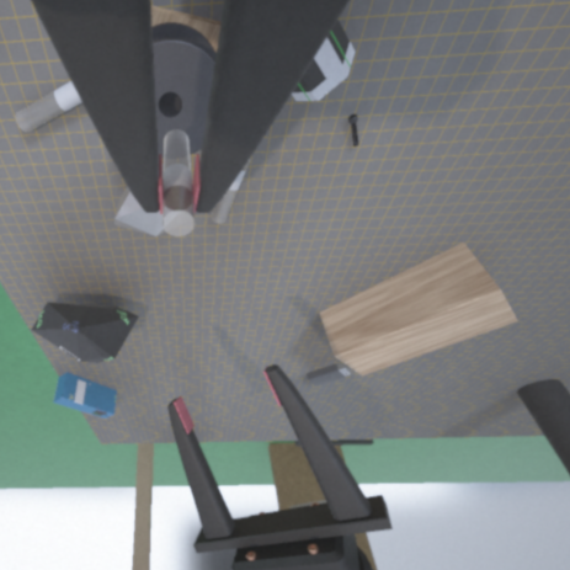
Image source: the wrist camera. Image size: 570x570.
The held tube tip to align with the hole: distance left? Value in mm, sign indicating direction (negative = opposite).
2
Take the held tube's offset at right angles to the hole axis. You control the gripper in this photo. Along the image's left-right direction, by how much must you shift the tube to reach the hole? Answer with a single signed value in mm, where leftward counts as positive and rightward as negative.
+2 mm
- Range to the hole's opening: 18.6 cm
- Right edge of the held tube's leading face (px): [187, 140]
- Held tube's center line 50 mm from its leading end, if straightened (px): [178, 215]
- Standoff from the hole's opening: 28 mm
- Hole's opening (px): [170, 104]
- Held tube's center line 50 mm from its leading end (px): [178, 215]
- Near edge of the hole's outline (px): [170, 91]
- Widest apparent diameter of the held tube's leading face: 23 px
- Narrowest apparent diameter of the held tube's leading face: 22 px
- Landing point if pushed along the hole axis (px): [175, 111]
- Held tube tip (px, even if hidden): [176, 140]
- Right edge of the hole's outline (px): [182, 104]
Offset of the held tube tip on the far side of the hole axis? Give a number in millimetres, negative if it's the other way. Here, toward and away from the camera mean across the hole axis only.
3
